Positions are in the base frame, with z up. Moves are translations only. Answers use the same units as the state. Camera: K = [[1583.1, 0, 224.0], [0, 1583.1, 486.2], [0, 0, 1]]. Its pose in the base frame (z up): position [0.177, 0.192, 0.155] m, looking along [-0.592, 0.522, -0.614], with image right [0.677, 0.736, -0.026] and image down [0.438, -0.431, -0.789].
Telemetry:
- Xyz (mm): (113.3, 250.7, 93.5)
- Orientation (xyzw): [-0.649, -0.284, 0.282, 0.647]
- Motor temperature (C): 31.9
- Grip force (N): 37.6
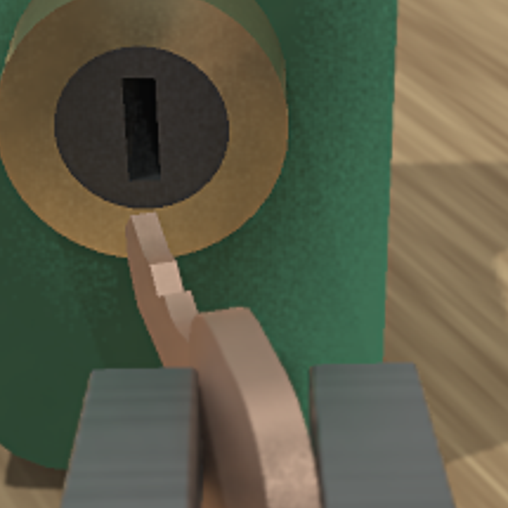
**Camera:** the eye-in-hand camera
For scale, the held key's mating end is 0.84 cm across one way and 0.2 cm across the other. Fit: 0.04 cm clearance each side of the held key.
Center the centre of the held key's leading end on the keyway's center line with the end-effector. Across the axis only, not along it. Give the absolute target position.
(113.5, 250.9, 99.1)
